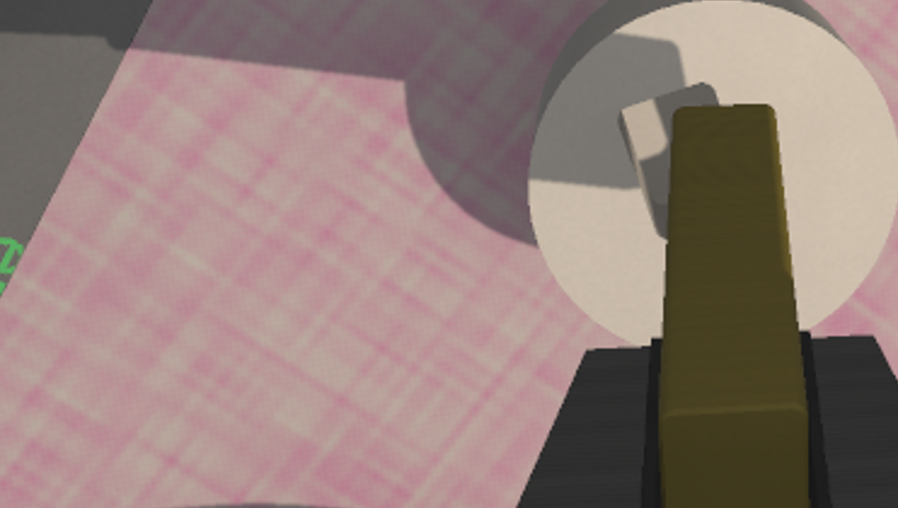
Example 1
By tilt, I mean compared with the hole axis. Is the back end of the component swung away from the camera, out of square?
Yes

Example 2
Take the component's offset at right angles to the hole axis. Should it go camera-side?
No.

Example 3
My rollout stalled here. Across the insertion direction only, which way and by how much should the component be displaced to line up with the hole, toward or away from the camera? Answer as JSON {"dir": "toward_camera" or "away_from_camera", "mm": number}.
{"dir": "away_from_camera", "mm": 1.4}

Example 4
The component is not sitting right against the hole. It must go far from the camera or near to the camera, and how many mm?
Far from the camera, by 1.4 mm.

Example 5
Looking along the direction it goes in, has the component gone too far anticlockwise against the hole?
No

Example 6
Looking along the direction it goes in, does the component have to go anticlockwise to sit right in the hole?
Yes

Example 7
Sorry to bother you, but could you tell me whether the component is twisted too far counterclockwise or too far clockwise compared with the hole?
Clockwise

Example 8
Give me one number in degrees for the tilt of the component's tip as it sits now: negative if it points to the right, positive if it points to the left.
-7°

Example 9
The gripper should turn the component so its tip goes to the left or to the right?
So the tip goes to the left.

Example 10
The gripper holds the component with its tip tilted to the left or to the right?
The tip is tilted to the right.

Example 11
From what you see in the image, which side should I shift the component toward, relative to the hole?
The left
